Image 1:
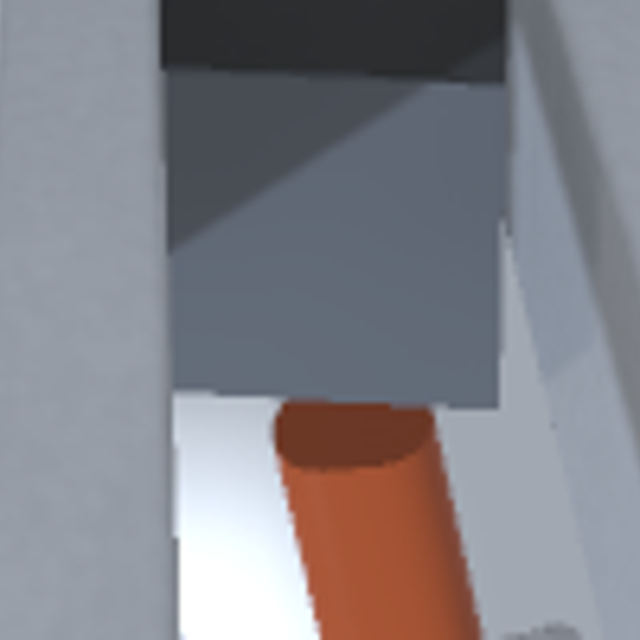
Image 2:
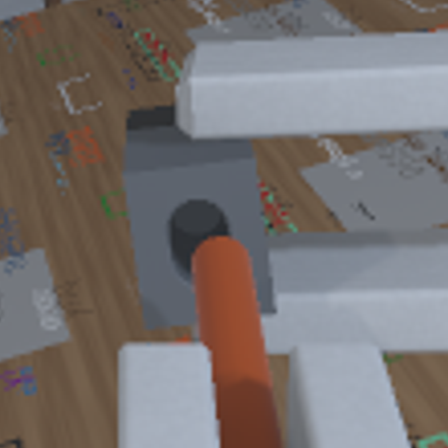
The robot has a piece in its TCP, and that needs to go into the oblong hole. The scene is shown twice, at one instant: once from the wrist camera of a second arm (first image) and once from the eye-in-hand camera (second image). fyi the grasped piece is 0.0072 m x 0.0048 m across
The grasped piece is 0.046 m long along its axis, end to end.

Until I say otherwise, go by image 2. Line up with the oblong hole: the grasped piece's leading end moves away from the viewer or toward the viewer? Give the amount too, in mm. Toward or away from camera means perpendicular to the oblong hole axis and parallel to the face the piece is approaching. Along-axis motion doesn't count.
1 mm toward
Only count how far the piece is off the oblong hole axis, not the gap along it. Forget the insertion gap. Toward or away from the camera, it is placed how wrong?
Too far away from the camera
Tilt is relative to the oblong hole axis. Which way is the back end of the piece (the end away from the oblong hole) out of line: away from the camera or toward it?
Away from the camera
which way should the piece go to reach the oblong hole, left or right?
left
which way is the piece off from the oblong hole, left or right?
right
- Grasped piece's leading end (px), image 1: [352, 422]
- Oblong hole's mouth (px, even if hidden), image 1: [324, 297]
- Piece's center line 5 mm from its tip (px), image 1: [374, 519]
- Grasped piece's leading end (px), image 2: [222, 275]
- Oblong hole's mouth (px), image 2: [199, 244]
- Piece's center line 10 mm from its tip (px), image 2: [232, 348]
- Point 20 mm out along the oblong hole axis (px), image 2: [210, 338]
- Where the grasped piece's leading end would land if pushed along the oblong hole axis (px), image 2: [219, 255]
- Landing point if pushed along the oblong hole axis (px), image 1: [352, 325]
